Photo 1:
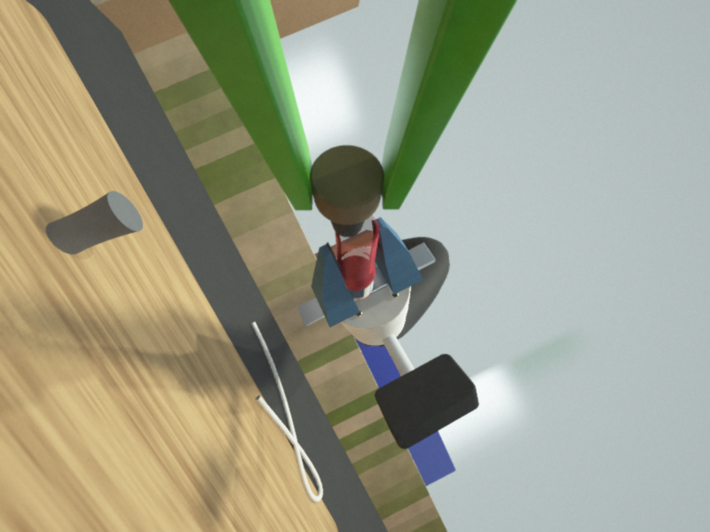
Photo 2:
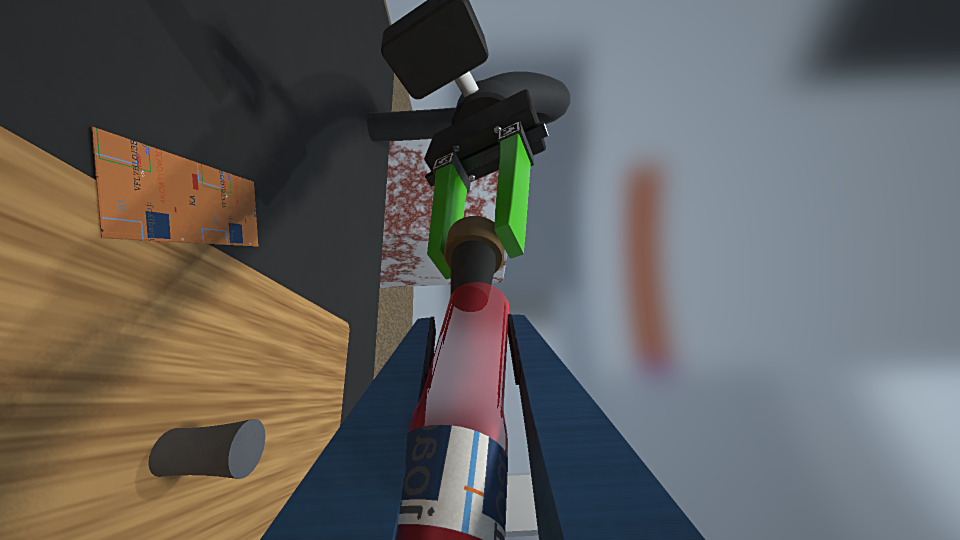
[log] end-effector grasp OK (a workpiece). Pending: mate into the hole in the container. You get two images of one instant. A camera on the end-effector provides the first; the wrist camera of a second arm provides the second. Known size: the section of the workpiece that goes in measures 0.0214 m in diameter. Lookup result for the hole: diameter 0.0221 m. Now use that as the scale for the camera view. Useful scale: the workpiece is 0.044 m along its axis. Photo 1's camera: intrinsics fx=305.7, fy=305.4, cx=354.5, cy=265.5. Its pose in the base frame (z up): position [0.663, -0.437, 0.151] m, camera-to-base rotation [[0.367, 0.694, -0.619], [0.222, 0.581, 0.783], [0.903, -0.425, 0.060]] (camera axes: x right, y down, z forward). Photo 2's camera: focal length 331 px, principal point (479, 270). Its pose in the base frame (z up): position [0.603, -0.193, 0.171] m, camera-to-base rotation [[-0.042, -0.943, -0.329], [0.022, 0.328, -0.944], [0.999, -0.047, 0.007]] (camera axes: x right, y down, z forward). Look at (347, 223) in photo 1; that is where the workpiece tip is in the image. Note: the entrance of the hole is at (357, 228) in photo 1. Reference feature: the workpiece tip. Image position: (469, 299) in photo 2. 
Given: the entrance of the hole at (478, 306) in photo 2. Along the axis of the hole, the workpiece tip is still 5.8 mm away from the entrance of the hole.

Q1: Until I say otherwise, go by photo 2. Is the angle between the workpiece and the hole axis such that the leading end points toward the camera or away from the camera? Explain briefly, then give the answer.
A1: Leading end at (469, 299)
30 mm back along its center line: (474, 255)
If it were straight, that would be at (477, 261)
The difference has a component of 5.4 px toward the camera
At about 1.67 px/mm, that's 5.4 / 1.67 = 3.2 mm
Its tail end leans asin(3.2 / 30) = 6° that way, so its leading end points away from the camera
So: Away

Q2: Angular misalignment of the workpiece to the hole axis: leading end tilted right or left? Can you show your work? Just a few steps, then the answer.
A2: Leading end at (469, 299)
30 mm back along its center line: (474, 255)
If it were straight, that would be at (477, 261)
The difference has a component of 4.1 px left
At about 2.0 px/mm, that's 4.1 / 2.0 = 2.0 mm
Its tail end leans asin(2.0 / 30) = 4° that way, so its leading end points right
So: Right

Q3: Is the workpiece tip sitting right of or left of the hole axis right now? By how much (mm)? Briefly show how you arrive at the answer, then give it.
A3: Leading end at (469, 299), hole at (478, 306)
Gap along the axis ≈ 5.8 mm
Pushed straight in, it lands at (467, 308)
Its miss has a component of 11.2 px left
Scale that way ≈ 2.42 px/mm
Offset = 11.2 / 2.42 = 4.6 mm
So: Left, 4.6 mm

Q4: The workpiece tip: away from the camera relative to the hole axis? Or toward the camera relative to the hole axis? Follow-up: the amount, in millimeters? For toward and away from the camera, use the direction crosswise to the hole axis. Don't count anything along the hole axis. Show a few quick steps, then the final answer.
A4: Photo 2: leading end at (469, 299), hole at (478, 306)
Photo 1: leading end at (347, 223), hole at (357, 228)
Let g be the gap along the axis, d the offset away from photo 2's camera, and s the offset to the right in photo 2
s ≈ -4.6 mm
In photo 2 it looks 2.1 mm out along the axis: 0.66 g - 0.75 d - 0.02 s = 2.1
In photo 1 it looks 2.4 mm out along the axis: 0.54 g + 0.67 d + 0.51 s = 2.4
Solving: g = 5.8 mm, d = 2.4 mm
So: Away, 2.4 mm
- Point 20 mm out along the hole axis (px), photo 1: (357, 206)
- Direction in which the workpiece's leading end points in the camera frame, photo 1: [-0.02, 0.31, 0.95]
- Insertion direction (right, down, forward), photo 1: [-0.01, 0.43, 0.90]
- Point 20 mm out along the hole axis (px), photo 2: (483, 277)
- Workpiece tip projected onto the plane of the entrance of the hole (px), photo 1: (347, 229)

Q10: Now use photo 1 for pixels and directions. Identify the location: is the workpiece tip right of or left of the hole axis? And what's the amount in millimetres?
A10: Left, 5.2 mm

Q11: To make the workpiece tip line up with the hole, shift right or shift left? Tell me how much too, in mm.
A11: Right, 5.2 mm
